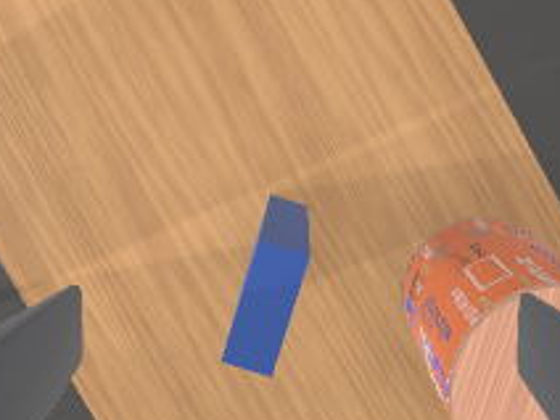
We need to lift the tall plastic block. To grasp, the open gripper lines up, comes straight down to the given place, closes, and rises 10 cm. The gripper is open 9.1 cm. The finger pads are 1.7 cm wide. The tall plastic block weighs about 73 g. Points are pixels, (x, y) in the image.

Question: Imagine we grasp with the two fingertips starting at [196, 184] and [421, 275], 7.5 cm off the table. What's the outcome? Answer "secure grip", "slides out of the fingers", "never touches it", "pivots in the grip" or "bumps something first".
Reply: secure grip
